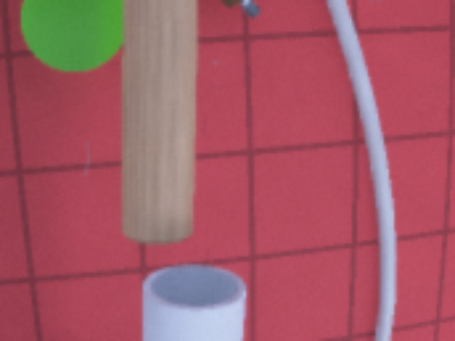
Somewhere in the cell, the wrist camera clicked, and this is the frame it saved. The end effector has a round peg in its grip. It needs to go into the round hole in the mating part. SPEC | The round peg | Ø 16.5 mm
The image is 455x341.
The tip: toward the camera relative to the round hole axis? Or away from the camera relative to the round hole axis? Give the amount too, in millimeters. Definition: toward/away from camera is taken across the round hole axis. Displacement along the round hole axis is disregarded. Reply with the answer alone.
13.3 mm away
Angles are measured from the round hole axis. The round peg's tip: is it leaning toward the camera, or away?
toward
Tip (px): [156, 235]
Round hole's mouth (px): [194, 285]
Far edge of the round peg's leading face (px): [157, 227]
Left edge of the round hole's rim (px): [150, 285]
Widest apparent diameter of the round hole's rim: 87 px
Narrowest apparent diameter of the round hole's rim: 39 px
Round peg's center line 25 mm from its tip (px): [158, 128]
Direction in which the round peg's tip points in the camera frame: [-0.01, 0.99, 0.15]
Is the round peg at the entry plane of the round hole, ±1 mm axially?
No
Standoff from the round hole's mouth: 6.2 mm
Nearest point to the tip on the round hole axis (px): [195, 259]
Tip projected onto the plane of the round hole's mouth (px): [156, 260]
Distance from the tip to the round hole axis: 15.8 mm
